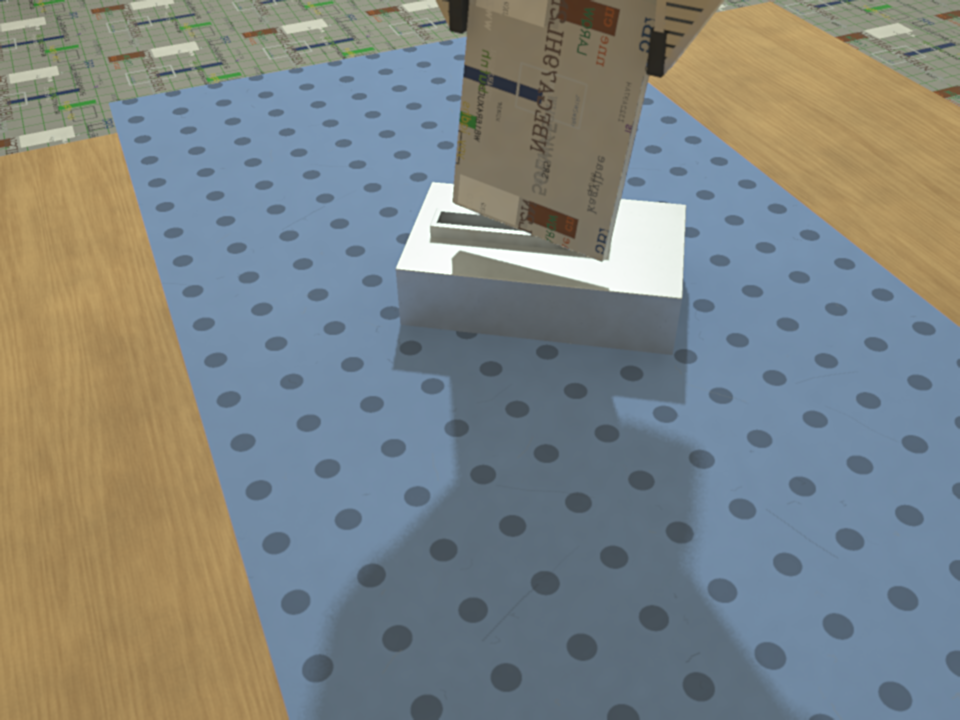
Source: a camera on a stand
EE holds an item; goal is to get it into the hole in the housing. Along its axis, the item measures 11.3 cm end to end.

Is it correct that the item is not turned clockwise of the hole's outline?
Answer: No
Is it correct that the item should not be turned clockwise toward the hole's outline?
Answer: Yes
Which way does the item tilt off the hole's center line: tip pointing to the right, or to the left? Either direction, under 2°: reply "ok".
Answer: Left
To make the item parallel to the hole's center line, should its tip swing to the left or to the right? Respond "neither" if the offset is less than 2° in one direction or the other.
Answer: Right
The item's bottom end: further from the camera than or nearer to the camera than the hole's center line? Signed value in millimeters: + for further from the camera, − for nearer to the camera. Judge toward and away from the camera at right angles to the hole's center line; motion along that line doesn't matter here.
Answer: -14.7
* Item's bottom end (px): (528, 229)
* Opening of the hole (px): (520, 224)
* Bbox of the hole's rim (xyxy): [435, 210, 605, 239]
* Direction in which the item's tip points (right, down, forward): [-0.09, 0.74, 0.67]
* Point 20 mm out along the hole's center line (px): (521, 186)
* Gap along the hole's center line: 7.4 mm
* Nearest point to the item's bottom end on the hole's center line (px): (520, 211)
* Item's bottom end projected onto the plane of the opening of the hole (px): (527, 243)
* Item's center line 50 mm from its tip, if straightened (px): (531, 126)
